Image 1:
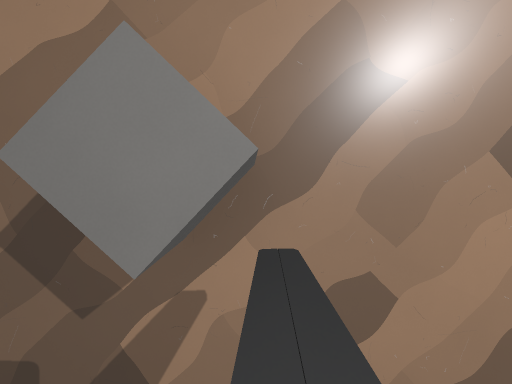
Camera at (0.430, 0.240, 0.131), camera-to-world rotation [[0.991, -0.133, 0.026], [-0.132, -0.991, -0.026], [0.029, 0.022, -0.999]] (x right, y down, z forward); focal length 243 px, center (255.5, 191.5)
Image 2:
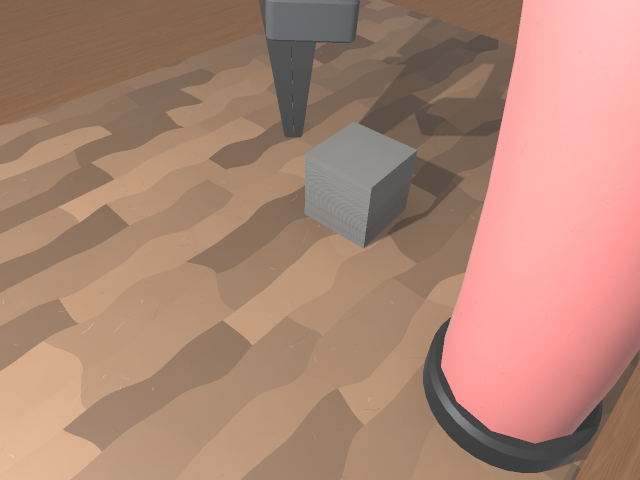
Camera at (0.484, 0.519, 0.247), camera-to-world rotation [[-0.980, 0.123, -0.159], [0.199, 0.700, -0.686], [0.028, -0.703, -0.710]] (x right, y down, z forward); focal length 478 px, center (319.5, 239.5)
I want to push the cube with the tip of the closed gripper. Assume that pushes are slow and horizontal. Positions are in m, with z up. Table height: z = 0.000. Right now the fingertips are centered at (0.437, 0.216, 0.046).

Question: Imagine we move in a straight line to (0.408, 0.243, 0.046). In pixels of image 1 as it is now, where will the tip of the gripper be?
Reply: (184, 188)

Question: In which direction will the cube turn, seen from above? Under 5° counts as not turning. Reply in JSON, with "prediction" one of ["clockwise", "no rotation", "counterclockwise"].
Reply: {"prediction": "no rotation"}

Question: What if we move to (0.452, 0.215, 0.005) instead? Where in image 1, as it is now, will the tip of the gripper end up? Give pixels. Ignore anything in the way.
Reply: (298, 229)

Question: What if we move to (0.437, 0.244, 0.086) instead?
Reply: (282, 160)
